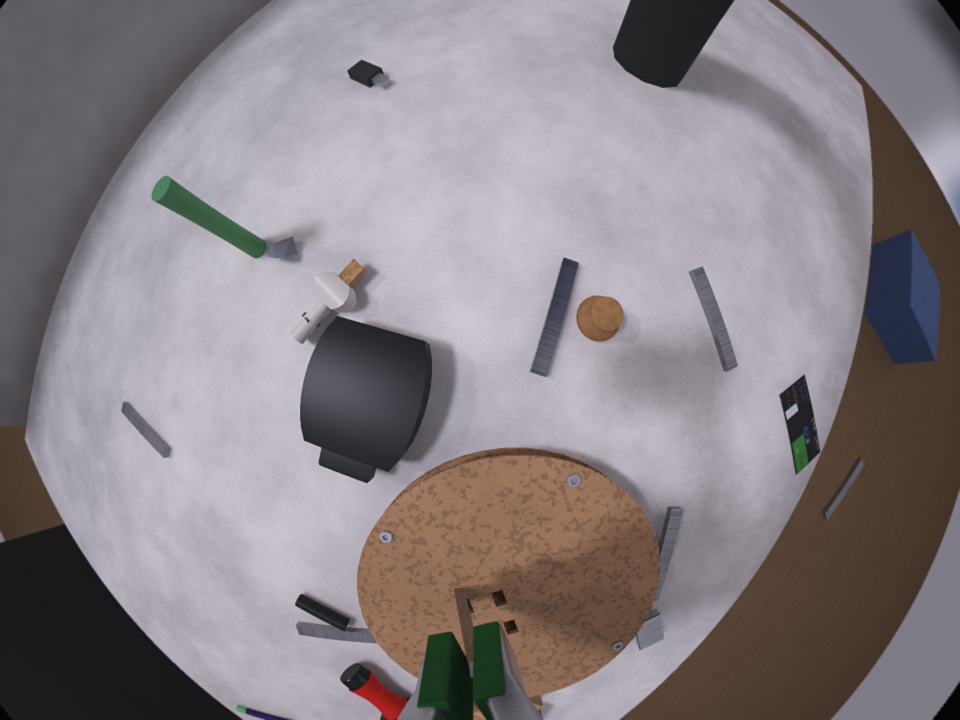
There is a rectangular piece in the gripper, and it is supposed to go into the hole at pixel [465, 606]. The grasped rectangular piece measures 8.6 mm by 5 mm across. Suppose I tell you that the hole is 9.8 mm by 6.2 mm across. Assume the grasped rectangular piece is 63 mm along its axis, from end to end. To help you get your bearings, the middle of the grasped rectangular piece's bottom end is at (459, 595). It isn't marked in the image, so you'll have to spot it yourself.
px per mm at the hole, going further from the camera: 1.5
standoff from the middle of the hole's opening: 0.9 mm
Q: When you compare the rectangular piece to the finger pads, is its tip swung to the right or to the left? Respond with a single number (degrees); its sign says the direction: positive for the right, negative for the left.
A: -10
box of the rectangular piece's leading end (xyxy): [453, 587, 465, 602]
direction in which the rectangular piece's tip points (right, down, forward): [-0.12, 0.17, 0.98]
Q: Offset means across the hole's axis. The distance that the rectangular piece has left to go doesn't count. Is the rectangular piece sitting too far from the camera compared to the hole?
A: No
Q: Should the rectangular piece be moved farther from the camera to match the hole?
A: Yes
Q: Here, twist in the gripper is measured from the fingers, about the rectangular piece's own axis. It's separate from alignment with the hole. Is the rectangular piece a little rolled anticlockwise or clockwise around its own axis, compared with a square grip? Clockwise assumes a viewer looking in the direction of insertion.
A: clockwise
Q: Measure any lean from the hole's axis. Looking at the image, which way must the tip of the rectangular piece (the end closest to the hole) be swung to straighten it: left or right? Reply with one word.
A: right
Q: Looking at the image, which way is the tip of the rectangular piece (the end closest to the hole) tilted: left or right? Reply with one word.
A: left
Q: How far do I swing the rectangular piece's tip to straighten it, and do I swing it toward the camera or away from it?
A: 7°, toward the camera
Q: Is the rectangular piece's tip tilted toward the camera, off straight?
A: No.
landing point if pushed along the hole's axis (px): (459, 594)
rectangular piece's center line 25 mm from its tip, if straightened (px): (456, 624)
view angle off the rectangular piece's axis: 28 degrees
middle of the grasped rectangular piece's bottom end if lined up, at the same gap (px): (465, 607)
